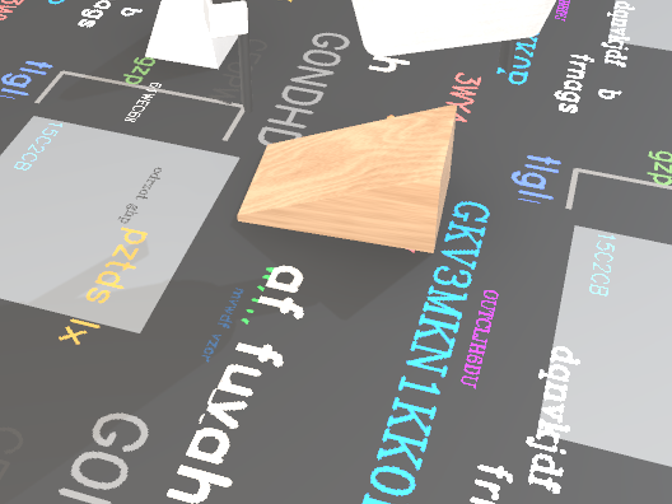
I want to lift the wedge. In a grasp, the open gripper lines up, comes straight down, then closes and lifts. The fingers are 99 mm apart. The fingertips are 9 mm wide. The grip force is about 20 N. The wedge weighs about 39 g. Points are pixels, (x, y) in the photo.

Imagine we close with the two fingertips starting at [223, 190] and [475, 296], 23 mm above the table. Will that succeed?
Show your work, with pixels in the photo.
Way in: clear.
Between the pads: nothing. They close 19 mm to the side of it.
Answer: No
